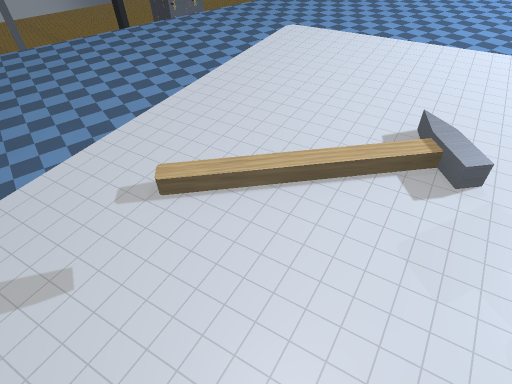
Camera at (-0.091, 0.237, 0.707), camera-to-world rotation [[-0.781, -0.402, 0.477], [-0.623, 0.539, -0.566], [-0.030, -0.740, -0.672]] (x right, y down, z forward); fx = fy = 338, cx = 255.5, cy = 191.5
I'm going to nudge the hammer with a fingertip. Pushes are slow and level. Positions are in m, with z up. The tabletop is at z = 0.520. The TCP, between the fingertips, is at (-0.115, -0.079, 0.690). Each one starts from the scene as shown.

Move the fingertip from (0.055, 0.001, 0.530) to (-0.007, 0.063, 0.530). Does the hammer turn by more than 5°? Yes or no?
Yes

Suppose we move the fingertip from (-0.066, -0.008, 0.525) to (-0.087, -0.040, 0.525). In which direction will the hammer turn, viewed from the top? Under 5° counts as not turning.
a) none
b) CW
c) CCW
c

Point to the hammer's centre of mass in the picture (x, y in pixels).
(427, 153)

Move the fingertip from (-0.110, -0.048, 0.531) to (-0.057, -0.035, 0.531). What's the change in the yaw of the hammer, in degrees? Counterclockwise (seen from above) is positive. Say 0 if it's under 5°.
-20

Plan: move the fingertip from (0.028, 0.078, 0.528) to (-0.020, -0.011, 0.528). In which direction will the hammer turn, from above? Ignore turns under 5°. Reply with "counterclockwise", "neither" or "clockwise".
clockwise

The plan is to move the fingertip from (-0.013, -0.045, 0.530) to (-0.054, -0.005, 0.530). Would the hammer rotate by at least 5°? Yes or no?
Yes

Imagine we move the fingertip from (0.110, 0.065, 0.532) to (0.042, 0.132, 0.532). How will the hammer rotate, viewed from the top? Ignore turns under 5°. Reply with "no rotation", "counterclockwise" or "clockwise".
counterclockwise
